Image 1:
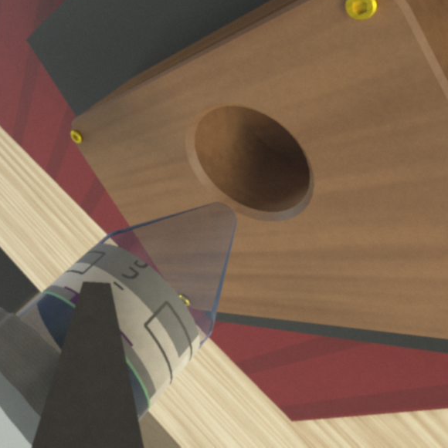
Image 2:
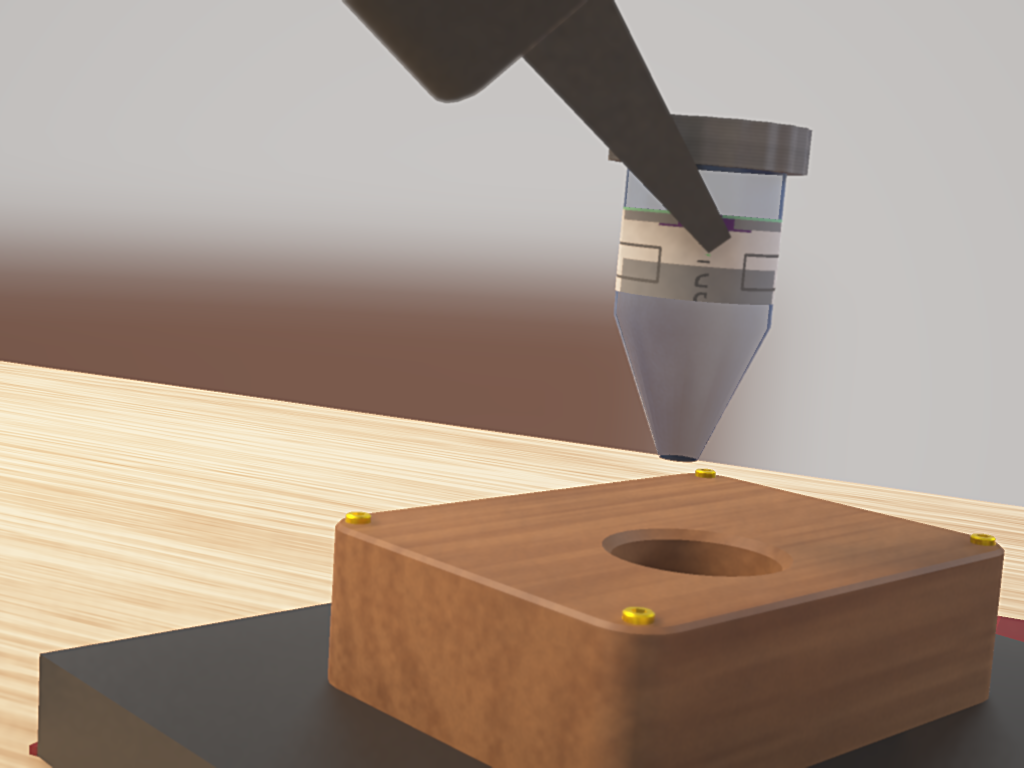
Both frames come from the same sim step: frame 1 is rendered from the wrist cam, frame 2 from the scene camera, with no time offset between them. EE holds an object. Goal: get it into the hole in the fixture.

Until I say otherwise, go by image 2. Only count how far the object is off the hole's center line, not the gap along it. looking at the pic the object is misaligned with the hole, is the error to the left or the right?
to the left
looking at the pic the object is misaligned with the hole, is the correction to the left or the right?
to the right
